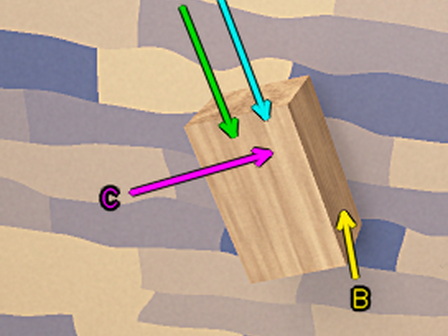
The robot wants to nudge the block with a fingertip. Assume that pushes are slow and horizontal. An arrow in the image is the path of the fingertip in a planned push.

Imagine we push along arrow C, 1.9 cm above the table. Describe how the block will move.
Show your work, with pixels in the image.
The push goes from (132, 192) to (269, 153).
In the image, it goes mostly right.
The center of mass is at (280, 179). Projected to the push's height, it's at (275, 186).
The push's line passes above the center of mass.
Pushing right, above the center of mass, turns it clockwise.
Answer: It slides, and turns clockwise by about 40° (seen from above).
